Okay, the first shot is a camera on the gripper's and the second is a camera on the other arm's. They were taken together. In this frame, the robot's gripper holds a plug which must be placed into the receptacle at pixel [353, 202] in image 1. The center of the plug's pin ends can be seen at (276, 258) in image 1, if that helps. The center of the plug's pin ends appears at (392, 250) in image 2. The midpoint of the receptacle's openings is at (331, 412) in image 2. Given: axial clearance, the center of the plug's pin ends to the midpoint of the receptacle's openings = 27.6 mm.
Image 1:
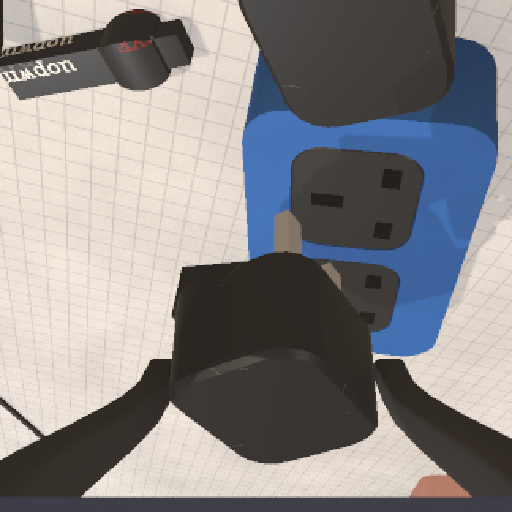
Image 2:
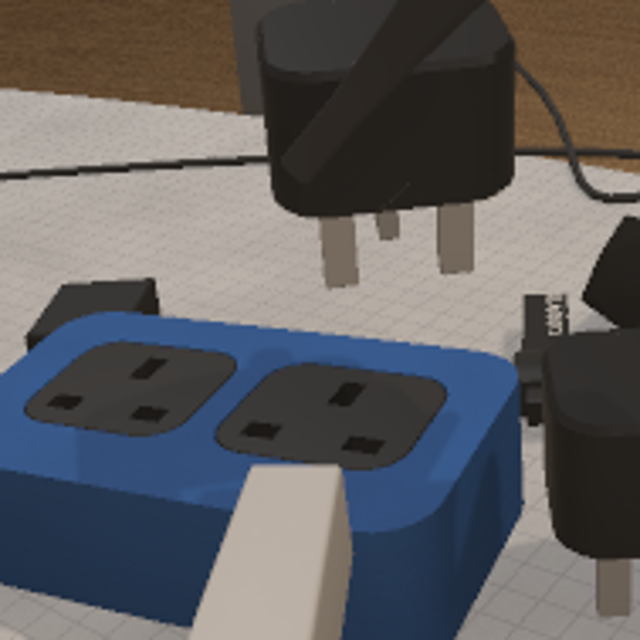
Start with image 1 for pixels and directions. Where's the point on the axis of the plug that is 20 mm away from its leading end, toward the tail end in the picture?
(276, 319)

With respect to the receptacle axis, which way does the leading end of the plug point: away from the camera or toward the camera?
Away

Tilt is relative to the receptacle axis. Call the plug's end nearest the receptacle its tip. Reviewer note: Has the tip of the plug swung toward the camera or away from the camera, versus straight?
The tip has swung 5° away from the camera.

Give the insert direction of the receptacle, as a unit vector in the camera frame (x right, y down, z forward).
[0.12, -0.87, 0.47]

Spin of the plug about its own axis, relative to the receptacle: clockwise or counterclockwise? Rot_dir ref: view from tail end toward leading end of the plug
Counterclockwise

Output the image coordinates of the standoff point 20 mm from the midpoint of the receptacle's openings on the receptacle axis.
(347, 259)

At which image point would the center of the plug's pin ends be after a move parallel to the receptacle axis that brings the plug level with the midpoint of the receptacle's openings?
(289, 177)

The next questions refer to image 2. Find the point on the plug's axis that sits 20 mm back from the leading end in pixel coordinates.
(387, 160)

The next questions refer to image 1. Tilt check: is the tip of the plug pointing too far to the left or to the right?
left

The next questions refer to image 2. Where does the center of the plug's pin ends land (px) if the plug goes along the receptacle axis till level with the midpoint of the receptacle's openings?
(403, 372)

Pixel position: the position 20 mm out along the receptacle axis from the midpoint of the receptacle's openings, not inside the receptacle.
(320, 322)

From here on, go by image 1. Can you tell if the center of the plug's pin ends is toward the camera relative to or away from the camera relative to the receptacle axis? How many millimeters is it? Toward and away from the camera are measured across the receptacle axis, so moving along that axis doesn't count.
Toward, 7.2 mm
